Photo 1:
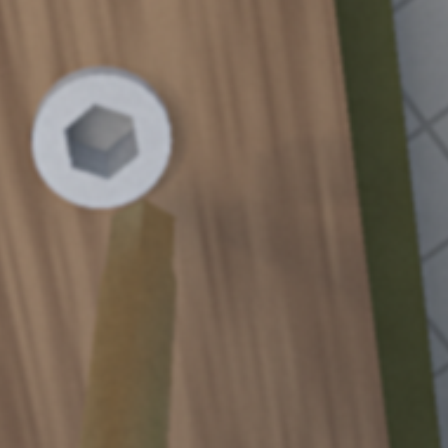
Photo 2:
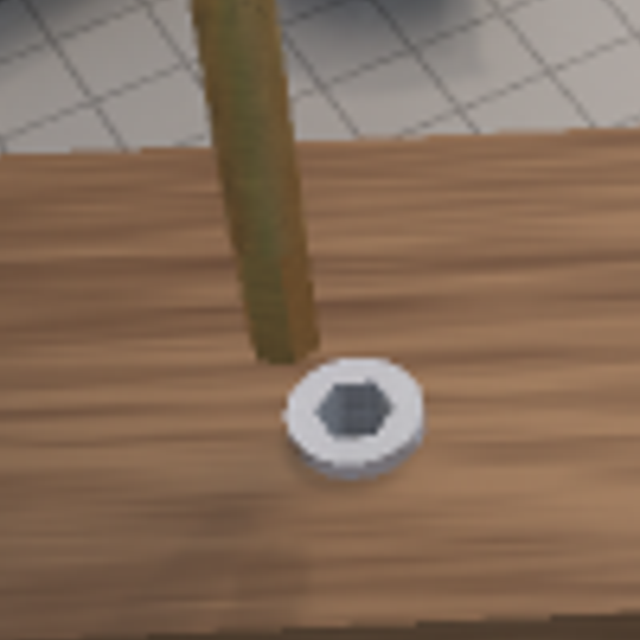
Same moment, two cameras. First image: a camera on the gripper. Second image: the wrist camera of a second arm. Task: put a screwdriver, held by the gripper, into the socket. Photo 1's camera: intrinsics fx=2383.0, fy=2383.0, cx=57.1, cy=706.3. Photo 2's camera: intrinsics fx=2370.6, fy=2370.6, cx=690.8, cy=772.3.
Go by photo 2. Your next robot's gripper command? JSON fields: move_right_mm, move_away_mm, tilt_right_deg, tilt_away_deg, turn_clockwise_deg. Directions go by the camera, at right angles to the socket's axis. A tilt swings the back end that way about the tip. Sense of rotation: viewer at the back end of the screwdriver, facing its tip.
{"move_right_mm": 3.8, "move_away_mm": 1.3, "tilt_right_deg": -3, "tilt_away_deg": -4, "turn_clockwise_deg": -11}

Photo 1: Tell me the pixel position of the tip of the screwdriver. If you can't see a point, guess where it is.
[143, 232]

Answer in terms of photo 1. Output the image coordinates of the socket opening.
[101, 142]

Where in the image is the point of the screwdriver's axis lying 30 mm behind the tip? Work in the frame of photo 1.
[127, 411]

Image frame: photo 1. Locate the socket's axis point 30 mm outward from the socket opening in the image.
[118, 313]

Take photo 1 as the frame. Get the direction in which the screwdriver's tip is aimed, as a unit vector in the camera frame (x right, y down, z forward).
[0.06, -0.52, 0.85]

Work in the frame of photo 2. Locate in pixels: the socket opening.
[354, 409]

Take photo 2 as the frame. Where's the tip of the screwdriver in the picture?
[284, 344]

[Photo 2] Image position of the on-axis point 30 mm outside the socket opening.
[288, 94]

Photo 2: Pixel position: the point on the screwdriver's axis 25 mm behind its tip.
[239, 42]

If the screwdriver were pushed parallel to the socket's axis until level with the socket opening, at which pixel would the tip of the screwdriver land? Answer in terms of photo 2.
[306, 433]

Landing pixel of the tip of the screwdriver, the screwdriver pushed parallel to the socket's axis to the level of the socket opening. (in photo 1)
[136, 182]
